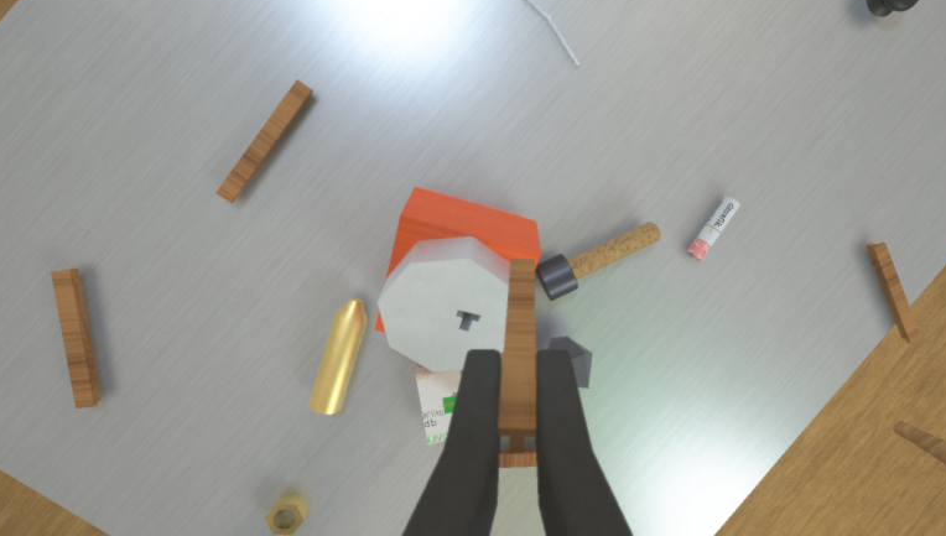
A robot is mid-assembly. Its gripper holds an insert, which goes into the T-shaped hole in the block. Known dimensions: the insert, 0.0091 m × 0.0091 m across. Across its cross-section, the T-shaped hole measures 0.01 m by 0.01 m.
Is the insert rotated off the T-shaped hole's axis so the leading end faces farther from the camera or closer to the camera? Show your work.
If it were straight, the insert would be seen about 31° from end-on
It's seen about 33° from end-on
Its rear end leans 33 - 31 = 2° farther from the camera, so its leading end points closer to the camera
So: closer
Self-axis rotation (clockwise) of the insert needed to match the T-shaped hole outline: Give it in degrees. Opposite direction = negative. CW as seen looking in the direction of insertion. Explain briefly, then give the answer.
Across its leading end, its midline runs from (510, 268) to (534, 268)
Matched to the T-shaped hole, that would run from (511, 265) to (533, 271)
So it's rolled about 18° counterclockwise
So: 18
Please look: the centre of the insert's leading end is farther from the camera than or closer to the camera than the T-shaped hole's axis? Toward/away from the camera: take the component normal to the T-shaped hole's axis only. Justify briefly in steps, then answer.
Leading end at (522, 268), T-shaped hole at (466, 321)
Gap along the axis ≈ 9.0 mm
Pushed straight in, it lands at (521, 257)
Its miss has a component of 66.3 px closer to the camera
Scale that way ≈ 2.02 px/mm
Offset = 66.3 / 2.02 = 32.8 mm
So: closer
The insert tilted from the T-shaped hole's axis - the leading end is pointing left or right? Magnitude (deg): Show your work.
Leading end at (522, 268)
50 mm back along its center line: (519, 362)
If it were straight, that would be at (528, 357)
The difference has a component of 9.0 px left
At about 3.47 px/mm, that's 9.0 / 3.47 = 2.6 mm
Its rear end leans asin(2.6 / 50) = 3° that way, so its leading end points right
So: right, 3°
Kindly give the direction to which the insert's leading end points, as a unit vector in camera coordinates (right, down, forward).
[0.03, -0.48, 0.88]
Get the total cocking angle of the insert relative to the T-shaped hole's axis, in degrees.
4°
